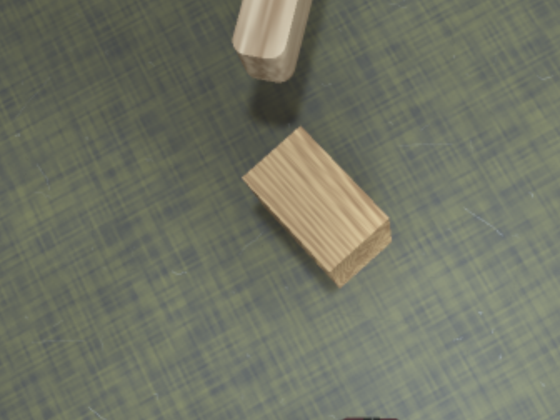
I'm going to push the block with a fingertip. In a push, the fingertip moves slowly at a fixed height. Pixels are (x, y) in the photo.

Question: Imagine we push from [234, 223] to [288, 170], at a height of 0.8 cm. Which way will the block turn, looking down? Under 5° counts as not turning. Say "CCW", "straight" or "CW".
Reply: CW
